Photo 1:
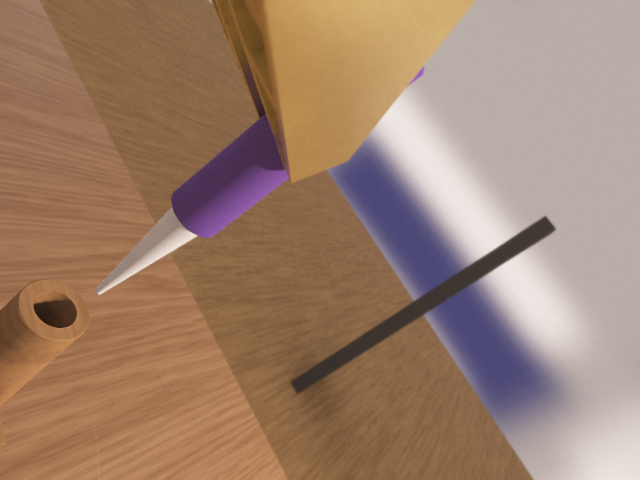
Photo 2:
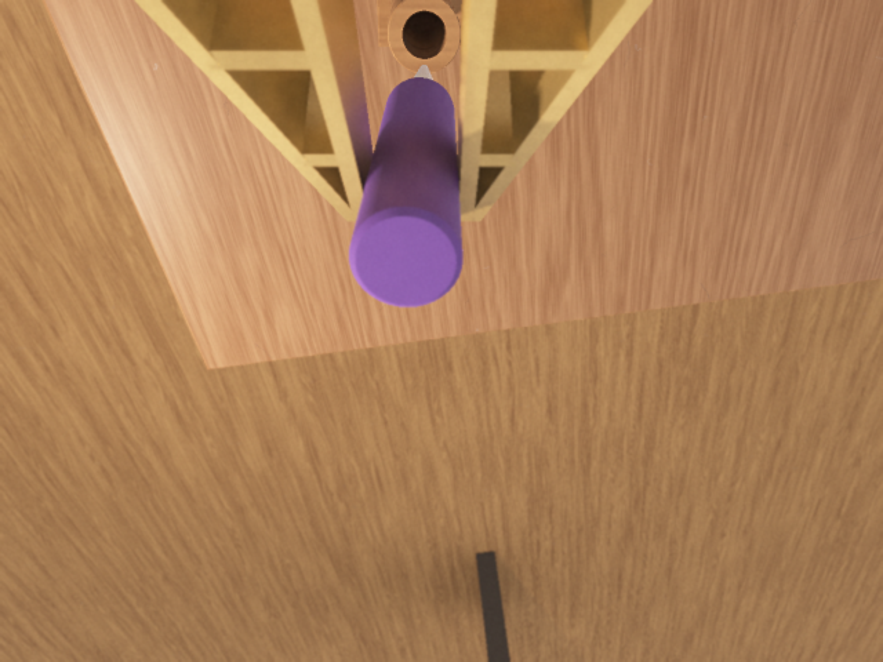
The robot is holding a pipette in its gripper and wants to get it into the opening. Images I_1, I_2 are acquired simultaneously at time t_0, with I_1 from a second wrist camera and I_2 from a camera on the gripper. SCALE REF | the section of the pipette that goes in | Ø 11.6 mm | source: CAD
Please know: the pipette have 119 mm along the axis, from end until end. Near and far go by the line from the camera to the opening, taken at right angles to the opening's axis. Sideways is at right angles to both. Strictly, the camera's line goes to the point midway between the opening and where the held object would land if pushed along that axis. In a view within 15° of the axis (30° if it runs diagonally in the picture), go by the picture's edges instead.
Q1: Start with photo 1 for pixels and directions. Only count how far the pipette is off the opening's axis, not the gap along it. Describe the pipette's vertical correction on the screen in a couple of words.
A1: Move it up

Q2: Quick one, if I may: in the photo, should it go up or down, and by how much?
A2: Up, 4.9 mm

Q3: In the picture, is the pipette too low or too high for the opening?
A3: It's too low in the picture.

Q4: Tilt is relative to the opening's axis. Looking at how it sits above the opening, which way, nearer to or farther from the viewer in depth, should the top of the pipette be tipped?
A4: Away from the viewer

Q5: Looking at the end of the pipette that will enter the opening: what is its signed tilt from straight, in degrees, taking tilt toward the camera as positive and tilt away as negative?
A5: -2°

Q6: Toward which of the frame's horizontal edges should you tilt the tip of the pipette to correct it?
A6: Toward the bottom edge

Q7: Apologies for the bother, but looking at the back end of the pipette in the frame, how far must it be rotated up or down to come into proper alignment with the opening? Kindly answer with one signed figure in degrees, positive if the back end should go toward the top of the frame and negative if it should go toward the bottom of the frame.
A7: +2°

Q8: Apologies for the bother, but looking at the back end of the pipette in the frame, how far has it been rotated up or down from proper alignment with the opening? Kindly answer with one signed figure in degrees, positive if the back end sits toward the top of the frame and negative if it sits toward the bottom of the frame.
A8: -2°

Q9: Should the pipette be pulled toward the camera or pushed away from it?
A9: pulled

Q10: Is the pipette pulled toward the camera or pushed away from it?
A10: pushed
